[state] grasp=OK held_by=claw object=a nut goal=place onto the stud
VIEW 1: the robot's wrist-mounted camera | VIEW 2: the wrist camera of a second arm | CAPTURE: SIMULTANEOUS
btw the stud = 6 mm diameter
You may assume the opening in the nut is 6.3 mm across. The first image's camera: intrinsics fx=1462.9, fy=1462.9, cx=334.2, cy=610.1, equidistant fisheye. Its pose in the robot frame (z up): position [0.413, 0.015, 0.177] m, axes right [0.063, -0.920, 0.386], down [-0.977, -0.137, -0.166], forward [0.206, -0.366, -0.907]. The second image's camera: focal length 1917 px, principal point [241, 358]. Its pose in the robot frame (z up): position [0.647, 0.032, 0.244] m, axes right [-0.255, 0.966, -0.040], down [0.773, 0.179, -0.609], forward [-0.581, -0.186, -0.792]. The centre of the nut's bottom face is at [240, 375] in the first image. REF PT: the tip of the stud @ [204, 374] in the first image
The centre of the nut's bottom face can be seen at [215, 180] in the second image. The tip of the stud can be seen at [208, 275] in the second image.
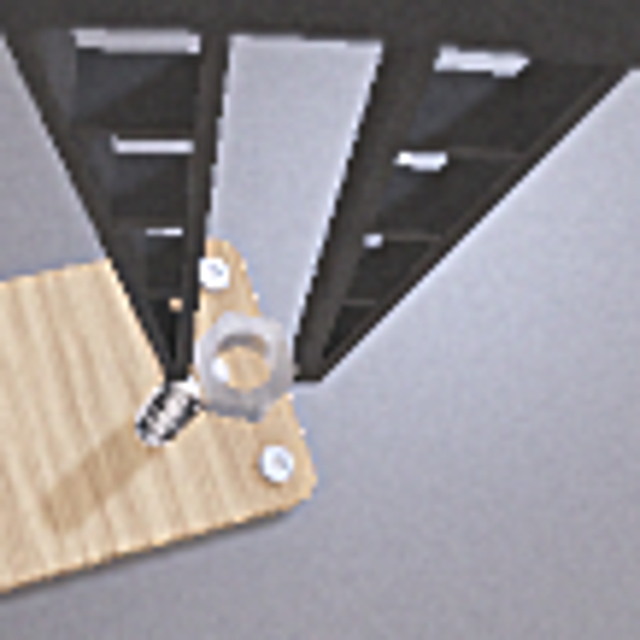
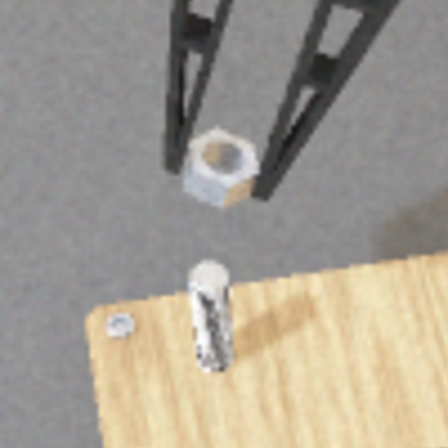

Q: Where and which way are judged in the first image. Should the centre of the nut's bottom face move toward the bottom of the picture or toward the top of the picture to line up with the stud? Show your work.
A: Bottom at [240, 375], stud at [204, 374]
Gap along the axis ≈ 15.2 mm
Pushed straight on, it lands at [196, 417]
Its miss has a component of 43.7 px toward the bottom of the picture
Scale that way ≈ 8.26 px/mm
Offset = 43.7 / 8.26 = 5.3 mm
Answer: up
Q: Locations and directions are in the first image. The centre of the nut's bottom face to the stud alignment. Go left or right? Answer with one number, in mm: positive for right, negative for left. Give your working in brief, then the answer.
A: Bottom at [240, 375], stud at [204, 374]
Gap along the axis ≈ 15.2 mm
Pushed straight on, it lands at [196, 417]
Its miss has a component of 6.4 px left
Scale that way ≈ 8.38 px/mm
Offset = 6.4 / 8.38 = 0.8 mm
Answer: 0.8
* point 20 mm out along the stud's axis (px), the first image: [264, 314]
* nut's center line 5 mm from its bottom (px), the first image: [244, 360]
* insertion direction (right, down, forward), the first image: [-0.39, 0.17, 0.91]
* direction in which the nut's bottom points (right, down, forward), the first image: [-0.13, 0.15, 0.98]
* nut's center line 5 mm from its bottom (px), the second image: [223, 157]
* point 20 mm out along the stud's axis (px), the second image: [201, 184]
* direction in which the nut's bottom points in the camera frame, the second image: [-0.23, 0.57, 0.79]
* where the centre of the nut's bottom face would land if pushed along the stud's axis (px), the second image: [220, 249]
